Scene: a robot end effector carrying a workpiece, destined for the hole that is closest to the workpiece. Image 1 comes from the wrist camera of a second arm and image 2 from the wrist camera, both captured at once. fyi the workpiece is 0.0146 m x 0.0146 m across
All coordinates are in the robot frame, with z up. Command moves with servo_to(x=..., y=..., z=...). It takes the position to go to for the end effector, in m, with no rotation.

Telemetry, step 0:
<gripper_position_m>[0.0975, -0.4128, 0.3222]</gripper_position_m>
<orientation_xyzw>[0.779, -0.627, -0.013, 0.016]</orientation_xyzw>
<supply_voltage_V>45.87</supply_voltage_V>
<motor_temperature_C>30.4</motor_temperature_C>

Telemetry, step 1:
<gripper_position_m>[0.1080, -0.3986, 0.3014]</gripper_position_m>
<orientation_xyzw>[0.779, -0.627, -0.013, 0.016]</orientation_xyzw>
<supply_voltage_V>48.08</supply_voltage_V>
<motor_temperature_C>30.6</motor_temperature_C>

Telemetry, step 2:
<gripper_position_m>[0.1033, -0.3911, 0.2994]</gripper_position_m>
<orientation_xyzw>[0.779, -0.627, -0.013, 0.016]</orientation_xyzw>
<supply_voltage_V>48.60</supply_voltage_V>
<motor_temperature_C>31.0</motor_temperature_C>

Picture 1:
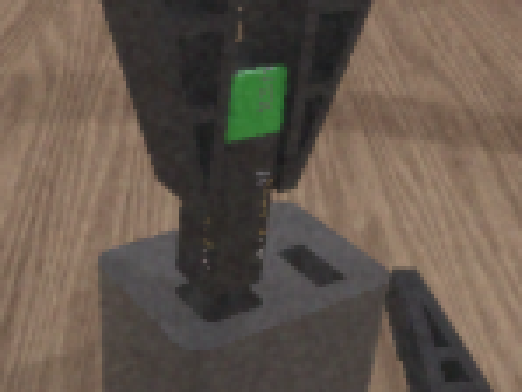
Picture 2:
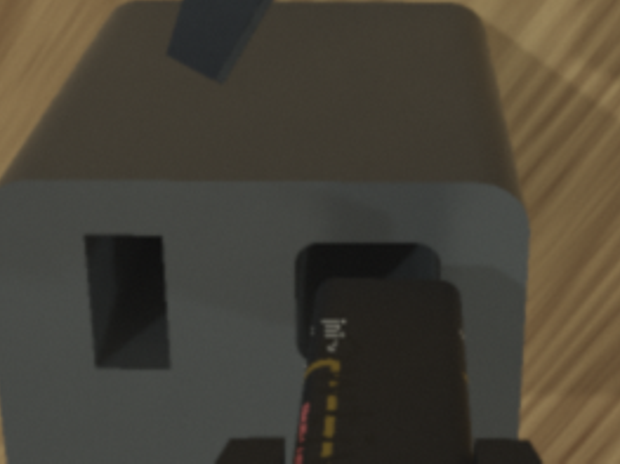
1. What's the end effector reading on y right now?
-0.3911
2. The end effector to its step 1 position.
servo_to(x=0.1080, y=-0.3986, z=0.3014)
